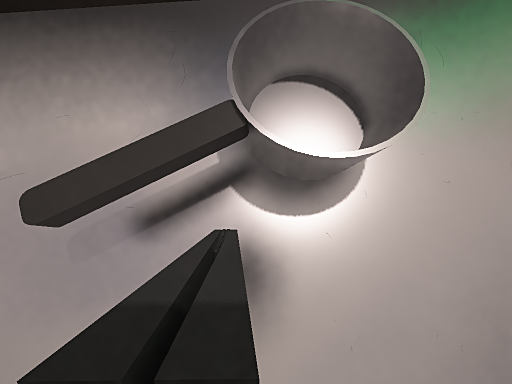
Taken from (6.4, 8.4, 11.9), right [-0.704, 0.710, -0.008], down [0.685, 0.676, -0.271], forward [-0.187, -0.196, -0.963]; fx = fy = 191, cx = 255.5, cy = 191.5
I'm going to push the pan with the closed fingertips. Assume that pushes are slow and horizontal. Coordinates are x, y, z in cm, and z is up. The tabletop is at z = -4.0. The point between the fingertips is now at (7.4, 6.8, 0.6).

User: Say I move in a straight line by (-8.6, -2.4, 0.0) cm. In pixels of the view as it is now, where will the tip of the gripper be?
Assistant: (295, 120)

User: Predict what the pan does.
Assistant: It slides along with almost no turn.

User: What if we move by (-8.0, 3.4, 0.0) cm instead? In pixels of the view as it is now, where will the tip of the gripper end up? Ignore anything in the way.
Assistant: (359, 184)
